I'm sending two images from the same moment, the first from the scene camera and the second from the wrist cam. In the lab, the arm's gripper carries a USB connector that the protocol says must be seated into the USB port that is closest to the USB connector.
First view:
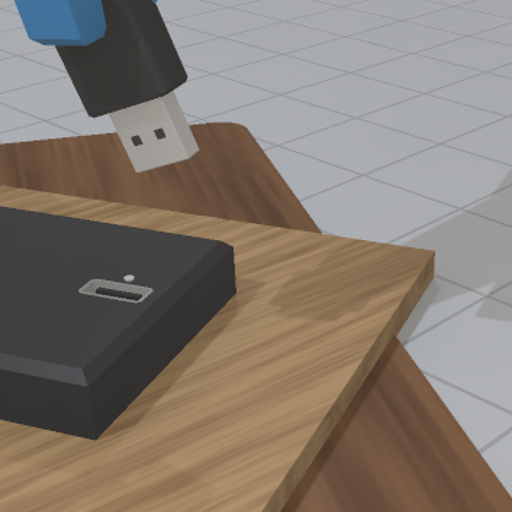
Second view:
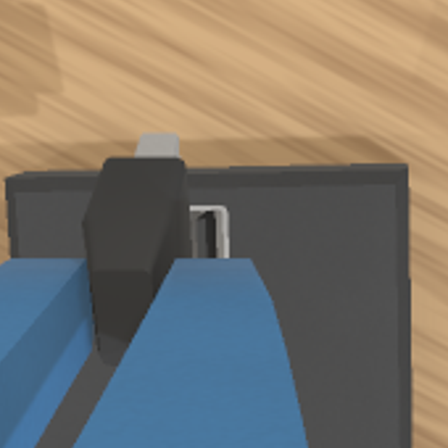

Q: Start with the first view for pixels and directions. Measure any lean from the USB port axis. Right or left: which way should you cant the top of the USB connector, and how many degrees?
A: Right, 19 degrees
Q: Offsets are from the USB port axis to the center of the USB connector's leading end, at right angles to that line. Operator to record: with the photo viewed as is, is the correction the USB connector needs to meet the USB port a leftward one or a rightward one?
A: Leftward
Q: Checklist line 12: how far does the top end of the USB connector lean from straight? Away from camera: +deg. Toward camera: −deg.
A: 10°
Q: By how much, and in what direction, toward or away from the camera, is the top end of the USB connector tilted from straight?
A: 10° away from the camera
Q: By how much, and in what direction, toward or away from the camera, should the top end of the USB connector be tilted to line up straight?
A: 10° toward the camera
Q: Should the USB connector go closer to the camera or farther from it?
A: Farther
